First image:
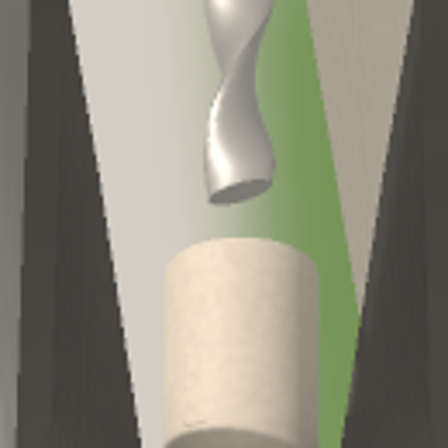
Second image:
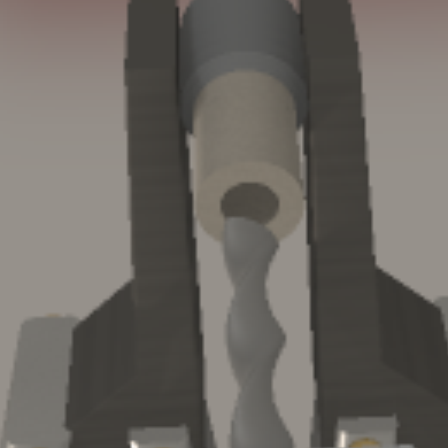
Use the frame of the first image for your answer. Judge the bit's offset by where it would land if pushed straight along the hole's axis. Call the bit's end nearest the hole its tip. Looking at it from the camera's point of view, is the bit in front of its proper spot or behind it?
behind
